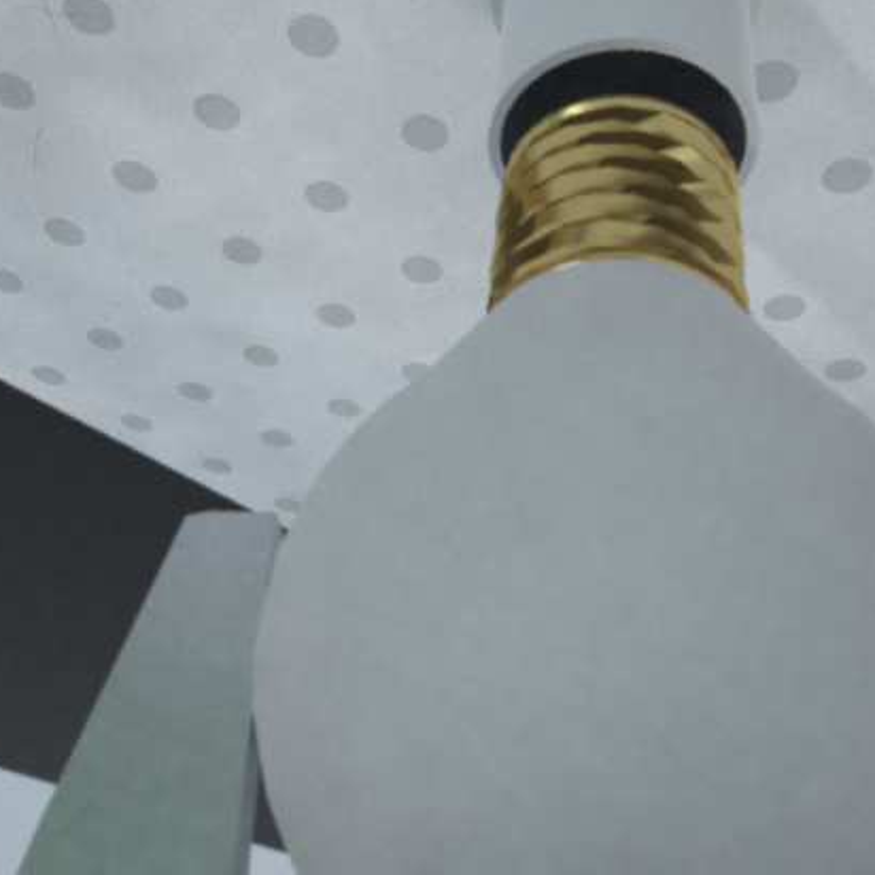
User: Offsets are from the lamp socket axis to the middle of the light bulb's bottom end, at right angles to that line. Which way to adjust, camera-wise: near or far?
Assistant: Near.
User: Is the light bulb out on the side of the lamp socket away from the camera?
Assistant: Yes
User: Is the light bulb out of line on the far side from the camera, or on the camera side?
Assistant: On the far side from the camera, 2.0 mm.
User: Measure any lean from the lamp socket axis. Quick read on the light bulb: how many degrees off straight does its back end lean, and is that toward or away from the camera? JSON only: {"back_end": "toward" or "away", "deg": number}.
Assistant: {"back_end": "toward", "deg": 7}
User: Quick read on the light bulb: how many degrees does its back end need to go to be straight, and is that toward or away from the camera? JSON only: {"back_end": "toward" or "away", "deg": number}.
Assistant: {"back_end": "away", "deg": 7}
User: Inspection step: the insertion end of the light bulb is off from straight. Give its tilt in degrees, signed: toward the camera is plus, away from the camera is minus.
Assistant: -7°
